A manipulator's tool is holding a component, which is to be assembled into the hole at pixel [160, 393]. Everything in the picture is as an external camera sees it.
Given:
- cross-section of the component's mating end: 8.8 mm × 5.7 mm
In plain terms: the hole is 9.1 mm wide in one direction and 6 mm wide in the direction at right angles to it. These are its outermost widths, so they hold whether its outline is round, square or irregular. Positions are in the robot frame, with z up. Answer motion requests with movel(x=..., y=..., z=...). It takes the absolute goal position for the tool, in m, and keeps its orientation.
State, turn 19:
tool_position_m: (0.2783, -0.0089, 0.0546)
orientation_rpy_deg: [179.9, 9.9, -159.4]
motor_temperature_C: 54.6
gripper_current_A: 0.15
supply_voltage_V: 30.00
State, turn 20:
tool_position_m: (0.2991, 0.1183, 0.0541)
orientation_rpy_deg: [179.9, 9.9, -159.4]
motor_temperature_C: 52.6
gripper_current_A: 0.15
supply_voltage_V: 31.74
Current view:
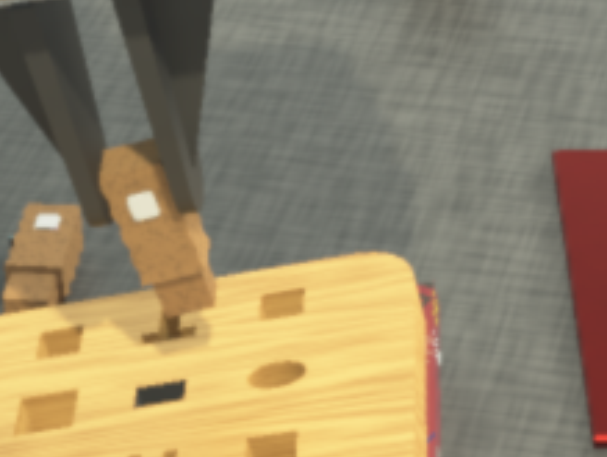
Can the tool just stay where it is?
movel(x=0.2991, y=0.1183, z=0.0541)
